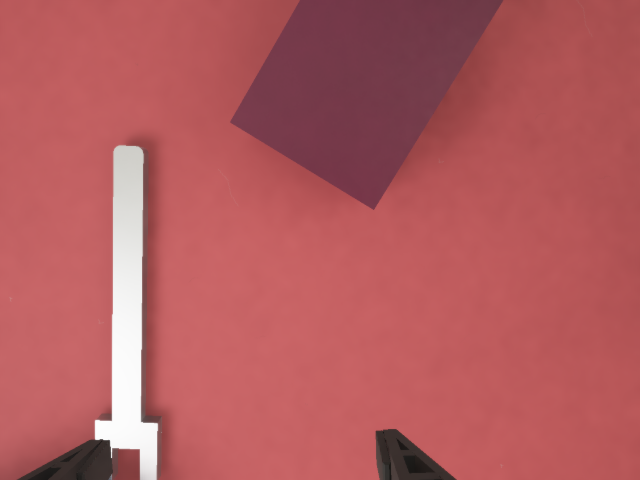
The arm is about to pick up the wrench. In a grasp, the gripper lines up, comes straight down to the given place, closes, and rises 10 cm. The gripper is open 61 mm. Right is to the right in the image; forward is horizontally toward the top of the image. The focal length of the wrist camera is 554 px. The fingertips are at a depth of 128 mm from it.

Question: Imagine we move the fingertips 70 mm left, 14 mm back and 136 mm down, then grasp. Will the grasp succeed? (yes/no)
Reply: yes
